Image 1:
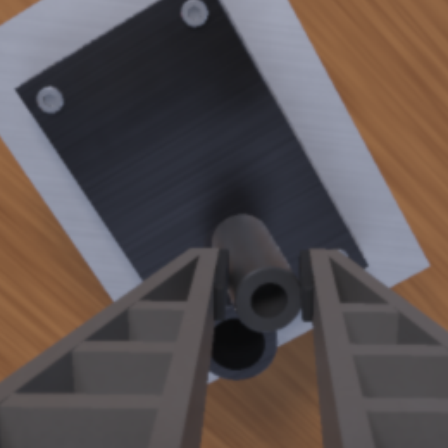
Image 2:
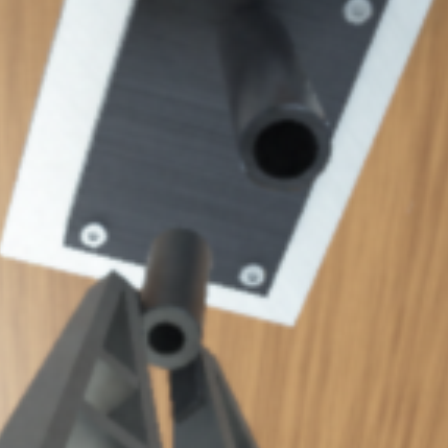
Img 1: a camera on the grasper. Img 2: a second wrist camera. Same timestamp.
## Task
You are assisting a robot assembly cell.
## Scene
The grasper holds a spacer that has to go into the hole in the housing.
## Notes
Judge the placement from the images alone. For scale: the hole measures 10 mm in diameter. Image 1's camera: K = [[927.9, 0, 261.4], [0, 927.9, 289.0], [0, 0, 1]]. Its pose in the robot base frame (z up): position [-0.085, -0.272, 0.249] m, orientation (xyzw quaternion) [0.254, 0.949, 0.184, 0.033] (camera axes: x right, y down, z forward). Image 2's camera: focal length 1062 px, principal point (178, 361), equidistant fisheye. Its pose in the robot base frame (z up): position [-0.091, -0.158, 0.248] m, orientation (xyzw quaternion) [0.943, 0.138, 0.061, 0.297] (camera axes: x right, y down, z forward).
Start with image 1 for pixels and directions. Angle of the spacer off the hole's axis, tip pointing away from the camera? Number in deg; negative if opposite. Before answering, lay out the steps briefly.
Tip at (241, 243)
20 mm back along its center line: (262, 287)
If it were straight, that would be at (242, 290)
The difference has a component of 2.2 px closer to the camera
At about 6.84 px/mm, that's 2.2 / 6.84 = 0.3 mm
Its rear end leans asin(0.3 / 20) = 1° that way, so its tip points farther from the camera
Answer: 1
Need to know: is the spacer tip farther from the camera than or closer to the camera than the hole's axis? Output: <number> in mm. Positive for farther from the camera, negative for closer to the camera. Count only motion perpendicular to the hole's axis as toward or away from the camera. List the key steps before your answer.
Image 1: tip at (241, 243), hole at (236, 344)
Image 2: tip at (180, 256), hole at (285, 149)
Let g be the gap along the axis, d the offset away from image 1's camera, and s the offset to the right in image 1
s ≈ 1.1 mm
In image 1 it looks -15.7 mm out along the axis: 0.42 g + 0.91 d - 0.01 s = -15.7
In image 2 it looks 10.6 mm out along the axis: 0.42 g - 0.39 d - 0.82 s = 10.6
Solving: g = 8.0 mm, d = -20.9 mm
Answer: -20.9
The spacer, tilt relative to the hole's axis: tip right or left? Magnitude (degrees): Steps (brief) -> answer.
Tip at (241, 243)
20 mm back along its center line: (262, 287)
If it were straight, that would be at (242, 290)
The difference has a component of 20.0 px right
At about 7.35 px/mm, that's 20.0 / 7.35 = 2.7 mm
Its rear end leans asin(2.7 / 20) = 8° that way, so its tip points left
Answer: Left, 8°
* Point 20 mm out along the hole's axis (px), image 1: (237, 399)
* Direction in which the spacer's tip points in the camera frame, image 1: [-0.17, -0.34, 0.92]
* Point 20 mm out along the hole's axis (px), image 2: (304, 211)
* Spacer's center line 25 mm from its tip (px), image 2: (166, 338)
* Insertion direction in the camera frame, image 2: [-0.03, -0.58, 0.82]
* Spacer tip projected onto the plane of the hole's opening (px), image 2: (178, 231)
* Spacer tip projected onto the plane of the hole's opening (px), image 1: (240, 228)
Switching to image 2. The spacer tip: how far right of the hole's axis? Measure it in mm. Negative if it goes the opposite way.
-18.1
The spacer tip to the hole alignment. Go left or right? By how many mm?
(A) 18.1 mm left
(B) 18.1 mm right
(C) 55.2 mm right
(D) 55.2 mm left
B
